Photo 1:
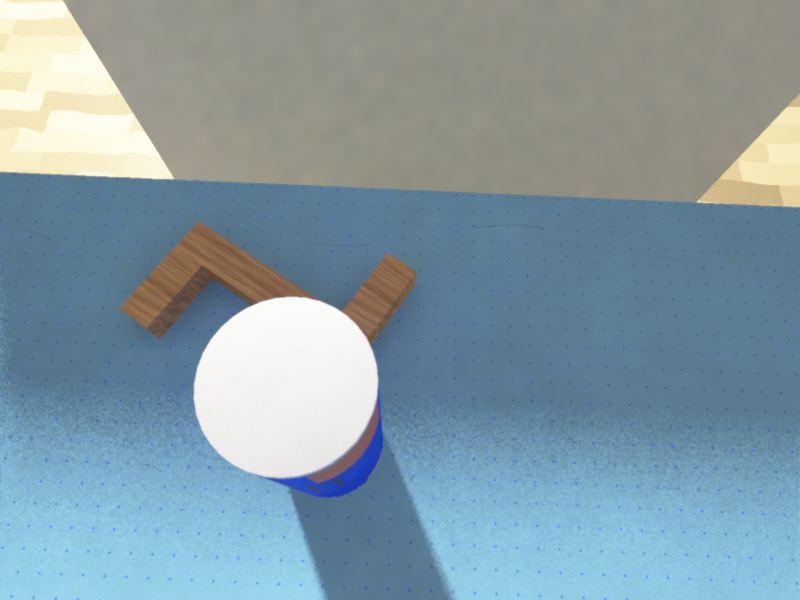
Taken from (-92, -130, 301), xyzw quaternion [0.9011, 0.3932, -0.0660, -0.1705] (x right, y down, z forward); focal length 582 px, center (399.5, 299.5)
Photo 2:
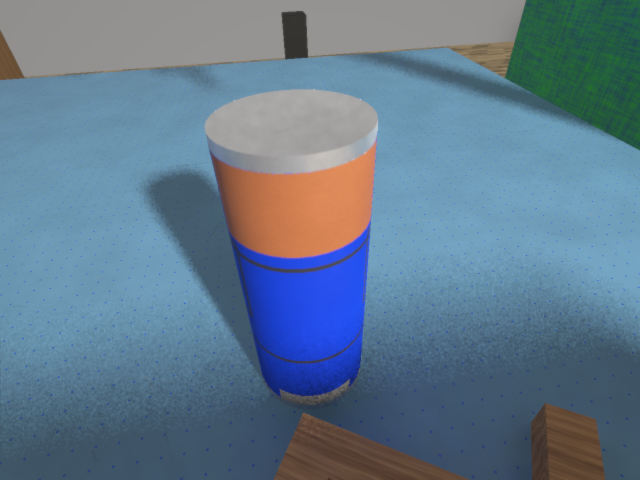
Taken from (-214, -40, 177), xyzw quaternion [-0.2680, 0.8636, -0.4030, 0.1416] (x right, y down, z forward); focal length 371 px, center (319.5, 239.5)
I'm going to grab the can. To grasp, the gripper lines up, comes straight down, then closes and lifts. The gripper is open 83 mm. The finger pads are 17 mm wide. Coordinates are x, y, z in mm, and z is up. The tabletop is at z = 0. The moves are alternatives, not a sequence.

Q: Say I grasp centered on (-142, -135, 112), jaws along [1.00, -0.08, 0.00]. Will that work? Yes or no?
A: Yes

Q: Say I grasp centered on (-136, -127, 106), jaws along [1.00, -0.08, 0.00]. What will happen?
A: It's held firmly, and lifts cleanly.
